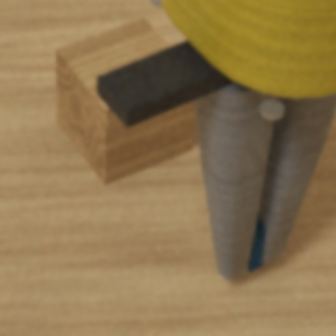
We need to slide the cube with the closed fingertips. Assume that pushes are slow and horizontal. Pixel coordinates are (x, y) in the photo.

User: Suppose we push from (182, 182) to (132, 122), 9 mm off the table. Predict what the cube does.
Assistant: It slides along with almost no turn.
